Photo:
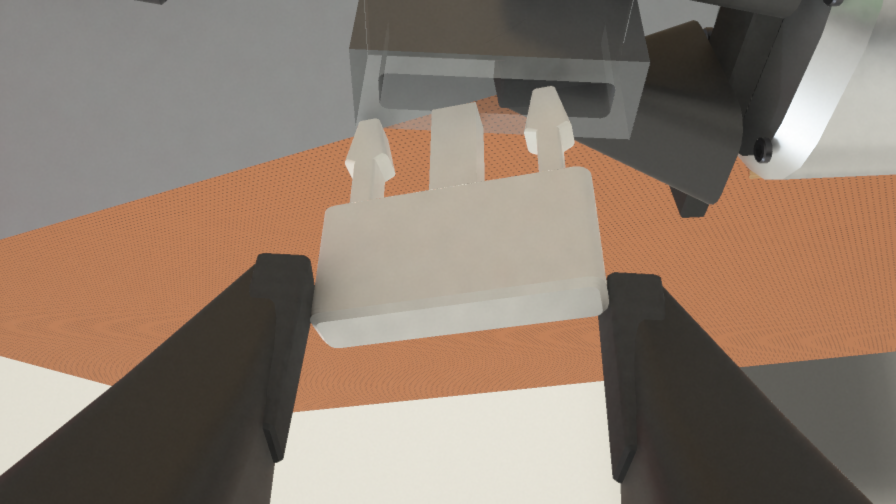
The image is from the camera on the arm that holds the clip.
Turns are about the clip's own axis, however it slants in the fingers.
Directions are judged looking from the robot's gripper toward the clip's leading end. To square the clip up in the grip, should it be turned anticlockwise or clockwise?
Clockwise

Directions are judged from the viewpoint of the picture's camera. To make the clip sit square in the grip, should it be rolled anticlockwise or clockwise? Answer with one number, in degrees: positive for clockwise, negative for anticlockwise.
+15
